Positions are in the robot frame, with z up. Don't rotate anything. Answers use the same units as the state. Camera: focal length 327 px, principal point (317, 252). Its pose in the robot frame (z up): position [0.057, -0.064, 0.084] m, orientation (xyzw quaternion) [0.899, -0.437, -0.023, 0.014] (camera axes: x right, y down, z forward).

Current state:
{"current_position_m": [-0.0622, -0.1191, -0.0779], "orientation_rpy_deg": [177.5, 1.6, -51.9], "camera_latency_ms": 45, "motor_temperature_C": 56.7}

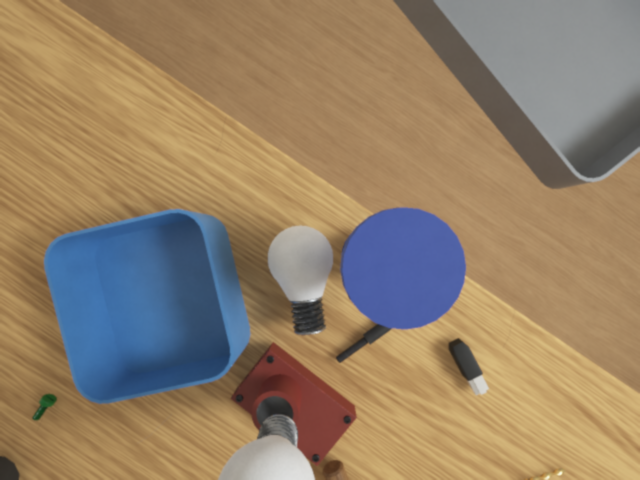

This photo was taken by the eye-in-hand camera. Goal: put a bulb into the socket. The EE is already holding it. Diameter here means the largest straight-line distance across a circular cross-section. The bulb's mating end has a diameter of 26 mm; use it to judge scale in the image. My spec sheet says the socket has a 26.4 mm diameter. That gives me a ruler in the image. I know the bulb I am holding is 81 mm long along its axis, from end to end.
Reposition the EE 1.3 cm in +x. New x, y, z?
[-0.0492, -0.1191, -0.0779]
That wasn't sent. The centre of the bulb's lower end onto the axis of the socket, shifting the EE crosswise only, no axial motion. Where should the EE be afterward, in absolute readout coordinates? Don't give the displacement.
[-0.0623, -0.1128, -0.0779]
